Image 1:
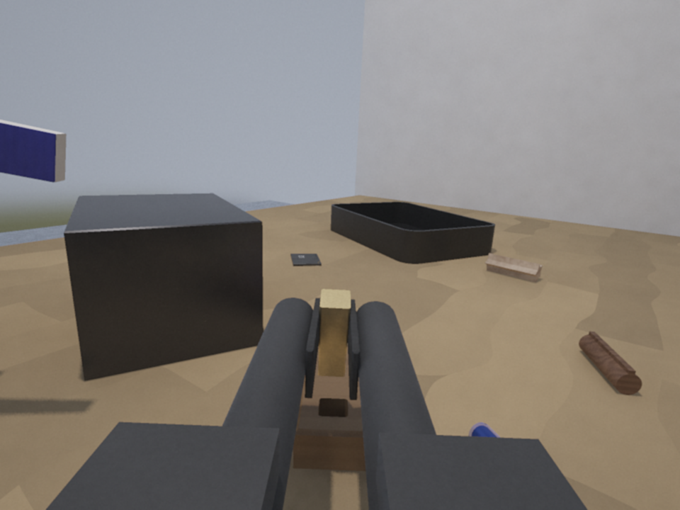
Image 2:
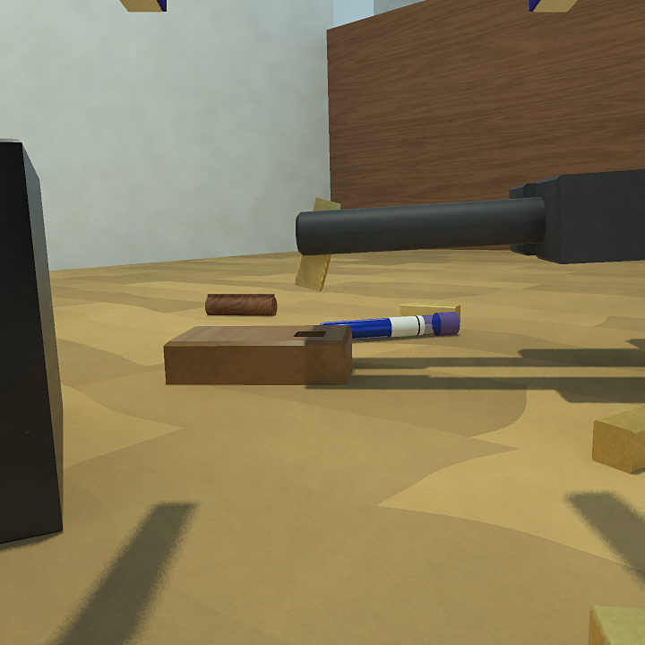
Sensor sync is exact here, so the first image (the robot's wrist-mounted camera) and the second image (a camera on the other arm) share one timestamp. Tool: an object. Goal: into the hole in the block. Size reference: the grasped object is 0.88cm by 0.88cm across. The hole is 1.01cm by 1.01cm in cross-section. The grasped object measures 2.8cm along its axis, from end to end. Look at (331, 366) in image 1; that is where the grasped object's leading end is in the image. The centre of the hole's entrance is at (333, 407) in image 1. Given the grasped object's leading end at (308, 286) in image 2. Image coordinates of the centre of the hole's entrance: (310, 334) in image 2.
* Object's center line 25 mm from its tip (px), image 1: (335, 306)
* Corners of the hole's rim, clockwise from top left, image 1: (319, 397), (347, 398), (348, 417), (317, 416)
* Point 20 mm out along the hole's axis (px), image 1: (335, 354)
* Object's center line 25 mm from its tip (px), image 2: (327, 211)
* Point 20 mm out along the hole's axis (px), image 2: (308, 273)
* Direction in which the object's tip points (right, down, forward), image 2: [-0.24, 0.95, 0.18]
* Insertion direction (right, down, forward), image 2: [0.03, 0.99, 0.17]
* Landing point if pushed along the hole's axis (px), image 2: (310, 334)
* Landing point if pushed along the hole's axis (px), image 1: (330, 407)

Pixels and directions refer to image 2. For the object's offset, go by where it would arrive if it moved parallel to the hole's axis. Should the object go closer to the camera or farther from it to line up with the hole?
Farther

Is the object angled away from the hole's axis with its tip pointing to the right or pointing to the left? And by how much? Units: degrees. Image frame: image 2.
Left, 16°

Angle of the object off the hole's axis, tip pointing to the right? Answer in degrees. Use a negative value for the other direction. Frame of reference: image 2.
-16

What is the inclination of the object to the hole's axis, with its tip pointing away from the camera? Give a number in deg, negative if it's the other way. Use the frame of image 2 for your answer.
2

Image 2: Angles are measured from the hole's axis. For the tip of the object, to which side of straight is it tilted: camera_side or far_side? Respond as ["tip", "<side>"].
["tip", "far_side"]
